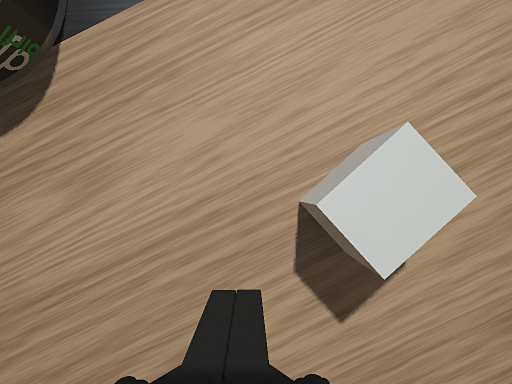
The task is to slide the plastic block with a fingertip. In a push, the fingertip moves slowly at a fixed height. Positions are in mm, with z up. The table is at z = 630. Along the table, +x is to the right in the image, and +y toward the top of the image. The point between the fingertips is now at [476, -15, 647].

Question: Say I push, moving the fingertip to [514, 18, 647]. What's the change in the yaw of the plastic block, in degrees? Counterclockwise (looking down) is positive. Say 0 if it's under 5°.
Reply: 0

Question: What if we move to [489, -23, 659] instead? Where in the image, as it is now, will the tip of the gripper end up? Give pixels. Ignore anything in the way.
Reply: [273, 346]
